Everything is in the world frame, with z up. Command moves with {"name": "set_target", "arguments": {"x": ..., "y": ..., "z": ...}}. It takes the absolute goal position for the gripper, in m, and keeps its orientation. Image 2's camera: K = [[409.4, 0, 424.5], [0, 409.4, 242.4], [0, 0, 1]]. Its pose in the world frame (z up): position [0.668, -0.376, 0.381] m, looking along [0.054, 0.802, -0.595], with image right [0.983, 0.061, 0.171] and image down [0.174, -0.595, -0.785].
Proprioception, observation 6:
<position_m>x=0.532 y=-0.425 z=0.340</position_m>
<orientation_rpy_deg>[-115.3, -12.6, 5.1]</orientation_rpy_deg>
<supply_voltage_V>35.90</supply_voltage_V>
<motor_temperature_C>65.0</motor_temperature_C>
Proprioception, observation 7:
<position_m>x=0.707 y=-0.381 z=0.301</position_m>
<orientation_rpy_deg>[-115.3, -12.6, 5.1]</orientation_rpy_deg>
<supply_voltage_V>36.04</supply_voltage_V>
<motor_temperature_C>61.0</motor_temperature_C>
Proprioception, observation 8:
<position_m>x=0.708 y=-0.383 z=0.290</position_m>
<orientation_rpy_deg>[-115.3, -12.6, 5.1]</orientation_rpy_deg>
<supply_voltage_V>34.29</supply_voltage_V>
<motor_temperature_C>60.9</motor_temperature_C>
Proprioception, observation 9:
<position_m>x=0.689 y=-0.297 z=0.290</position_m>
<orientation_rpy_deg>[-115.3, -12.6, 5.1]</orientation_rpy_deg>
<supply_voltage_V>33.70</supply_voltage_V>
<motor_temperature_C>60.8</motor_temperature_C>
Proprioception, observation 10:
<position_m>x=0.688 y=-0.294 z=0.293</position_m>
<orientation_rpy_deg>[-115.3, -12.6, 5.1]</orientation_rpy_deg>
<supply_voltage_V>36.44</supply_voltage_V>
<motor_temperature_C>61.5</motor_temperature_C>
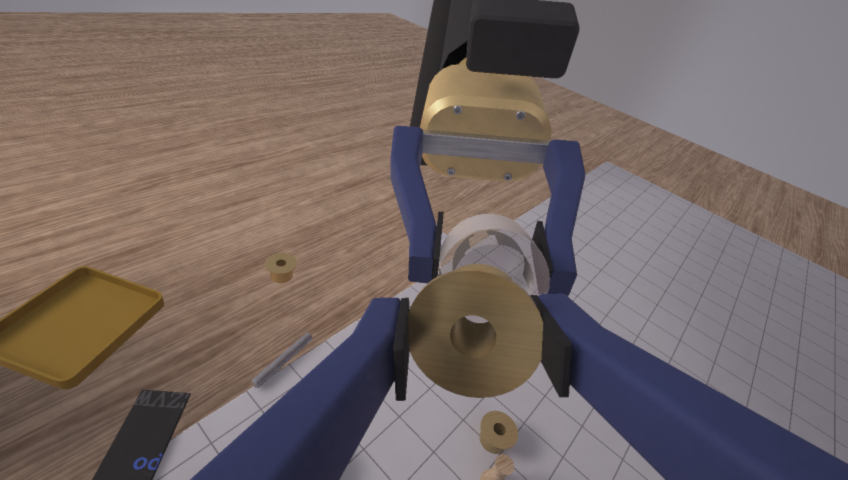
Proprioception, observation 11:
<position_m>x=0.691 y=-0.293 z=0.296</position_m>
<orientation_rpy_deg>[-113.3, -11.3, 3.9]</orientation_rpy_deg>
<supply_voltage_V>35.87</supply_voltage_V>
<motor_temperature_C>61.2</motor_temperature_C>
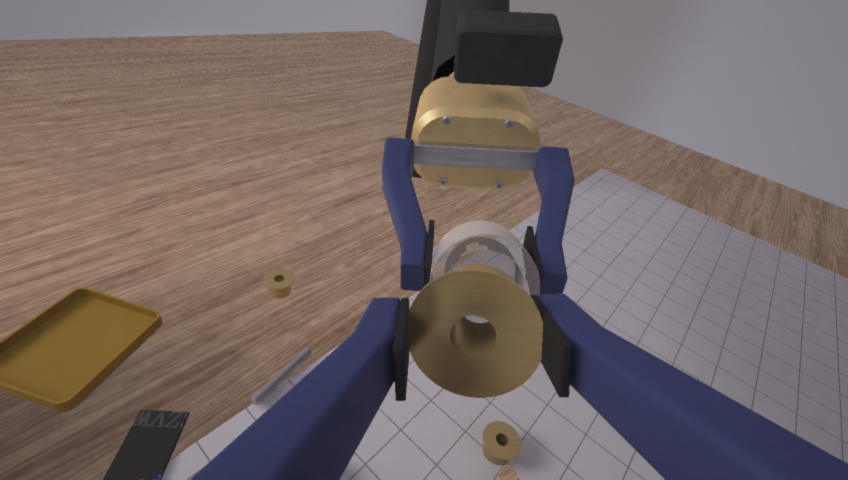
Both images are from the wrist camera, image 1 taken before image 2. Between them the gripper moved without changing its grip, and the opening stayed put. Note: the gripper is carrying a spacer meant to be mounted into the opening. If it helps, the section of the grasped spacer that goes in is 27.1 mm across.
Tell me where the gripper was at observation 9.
x=0.689 y=-0.297 z=0.290
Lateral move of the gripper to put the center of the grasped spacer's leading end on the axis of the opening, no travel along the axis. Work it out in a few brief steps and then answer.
Now at x=0.691 y=-0.293 z=0.296
Move by x=0.003 y=0.000 z=0.000
x: 0.691 + 0.003 = 0.694
y: -0.293 + 0.000 = -0.293
z: 0.296 + 0.000 = 0.296
Answer: {"name": "set_target", "arguments": {"x": 0.694, "y": -0.293, "z": 0.296}}
